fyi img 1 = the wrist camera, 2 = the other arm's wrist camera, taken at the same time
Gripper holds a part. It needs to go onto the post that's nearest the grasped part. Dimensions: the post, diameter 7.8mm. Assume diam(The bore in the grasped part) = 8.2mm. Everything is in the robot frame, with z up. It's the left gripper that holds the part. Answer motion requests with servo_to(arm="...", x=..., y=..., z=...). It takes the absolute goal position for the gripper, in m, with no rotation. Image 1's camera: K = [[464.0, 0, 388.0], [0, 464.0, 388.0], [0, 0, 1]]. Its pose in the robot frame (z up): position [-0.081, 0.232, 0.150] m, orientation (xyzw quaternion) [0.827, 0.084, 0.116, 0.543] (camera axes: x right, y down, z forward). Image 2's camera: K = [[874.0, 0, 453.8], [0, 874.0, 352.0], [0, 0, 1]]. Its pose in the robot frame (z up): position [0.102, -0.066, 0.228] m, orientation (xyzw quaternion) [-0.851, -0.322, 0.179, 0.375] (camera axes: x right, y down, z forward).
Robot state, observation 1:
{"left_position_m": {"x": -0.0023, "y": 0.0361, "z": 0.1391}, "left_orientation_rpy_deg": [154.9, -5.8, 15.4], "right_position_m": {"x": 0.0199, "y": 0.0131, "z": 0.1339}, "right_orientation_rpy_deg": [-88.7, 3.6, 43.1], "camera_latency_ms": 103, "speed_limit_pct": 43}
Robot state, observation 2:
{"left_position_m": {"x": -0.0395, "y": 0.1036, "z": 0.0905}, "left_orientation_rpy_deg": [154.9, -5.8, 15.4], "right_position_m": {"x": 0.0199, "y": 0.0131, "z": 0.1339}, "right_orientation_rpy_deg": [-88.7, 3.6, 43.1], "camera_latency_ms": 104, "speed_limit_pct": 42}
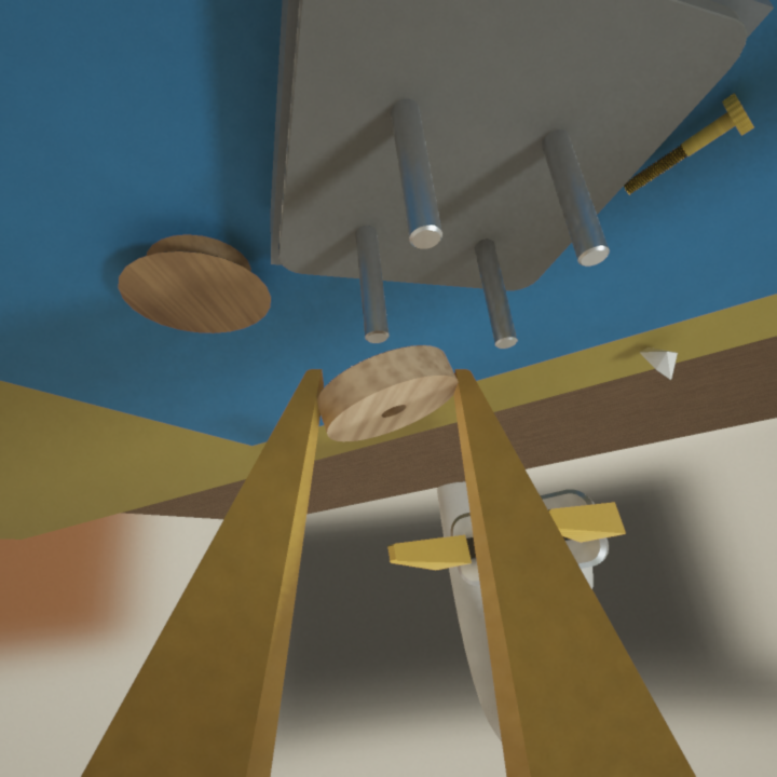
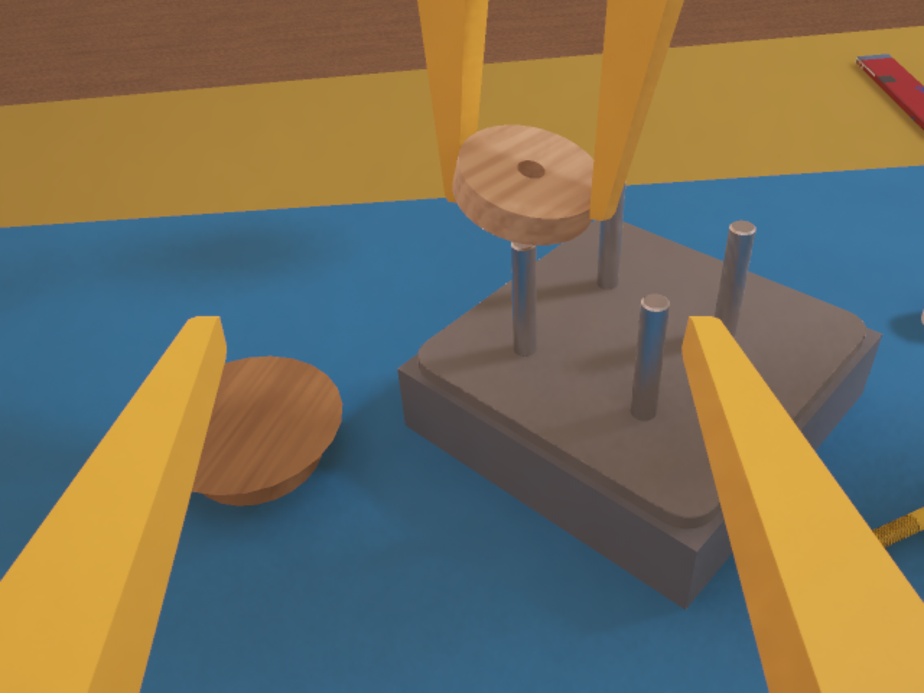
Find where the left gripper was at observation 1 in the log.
{"x": -0.0023, "y": 0.0361, "z": 0.1391}
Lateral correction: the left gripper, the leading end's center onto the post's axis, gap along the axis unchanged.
servo_to(arm="left", x=-0.0396, y=0.1034, z=0.0905)
